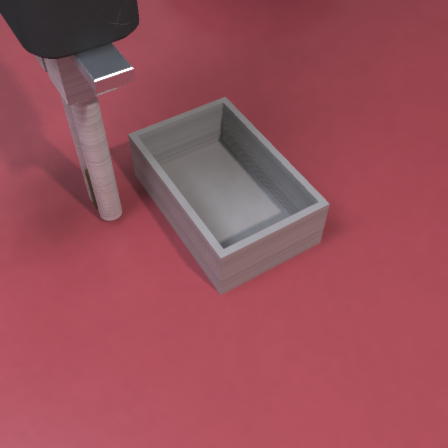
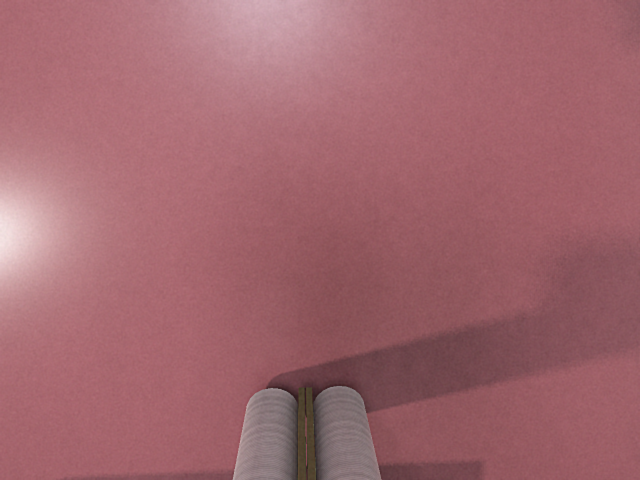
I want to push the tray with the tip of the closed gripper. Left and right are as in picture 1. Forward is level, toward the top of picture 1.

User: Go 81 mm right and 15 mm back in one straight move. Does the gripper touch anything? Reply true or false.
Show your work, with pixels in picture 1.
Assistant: Path of the gripper's tip: (105, 203) to (243, 224)
Height above the table: 5 mm to 5 mm
After 28 mm, a finger hits the tray at (155, 197).
Answer: true
